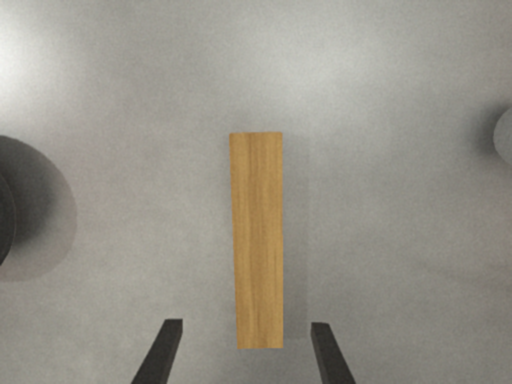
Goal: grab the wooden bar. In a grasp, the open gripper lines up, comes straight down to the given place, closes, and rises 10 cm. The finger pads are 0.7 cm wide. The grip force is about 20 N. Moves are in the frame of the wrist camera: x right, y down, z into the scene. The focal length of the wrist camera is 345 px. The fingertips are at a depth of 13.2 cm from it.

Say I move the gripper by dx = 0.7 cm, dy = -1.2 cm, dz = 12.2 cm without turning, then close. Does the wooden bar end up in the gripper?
No

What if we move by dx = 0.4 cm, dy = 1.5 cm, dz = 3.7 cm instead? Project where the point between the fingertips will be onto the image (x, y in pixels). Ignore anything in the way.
[257, 326]

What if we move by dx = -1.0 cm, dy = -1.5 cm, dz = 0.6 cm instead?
[223, 282]

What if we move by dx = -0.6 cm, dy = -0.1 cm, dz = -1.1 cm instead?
[229, 336]
